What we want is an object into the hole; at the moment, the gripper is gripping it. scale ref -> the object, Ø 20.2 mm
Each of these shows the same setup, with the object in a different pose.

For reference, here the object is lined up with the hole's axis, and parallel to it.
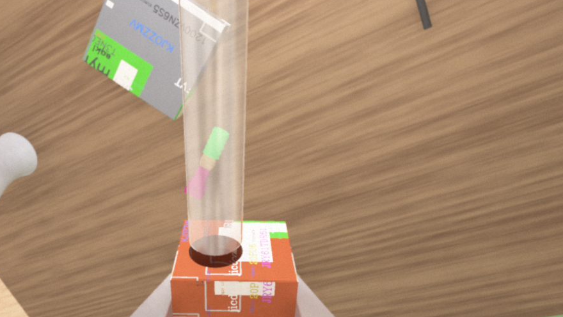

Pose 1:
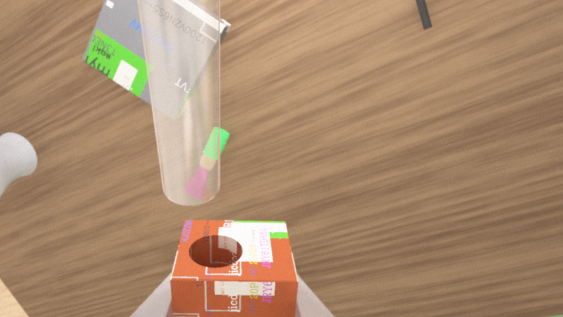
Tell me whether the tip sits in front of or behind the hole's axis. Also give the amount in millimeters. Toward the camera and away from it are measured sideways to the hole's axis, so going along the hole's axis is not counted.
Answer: behind, 1.1 mm

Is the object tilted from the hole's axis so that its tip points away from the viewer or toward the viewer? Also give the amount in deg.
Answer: away, 16°

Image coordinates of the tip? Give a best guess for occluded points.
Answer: (191, 187)

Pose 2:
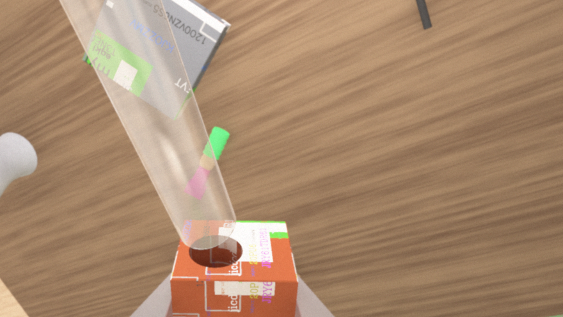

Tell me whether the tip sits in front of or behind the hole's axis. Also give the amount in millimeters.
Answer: in front, 8.9 mm

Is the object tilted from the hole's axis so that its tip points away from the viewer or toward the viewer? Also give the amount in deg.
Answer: away, 15°

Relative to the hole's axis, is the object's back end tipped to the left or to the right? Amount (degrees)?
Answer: left, 15°

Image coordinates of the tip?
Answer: (208, 227)
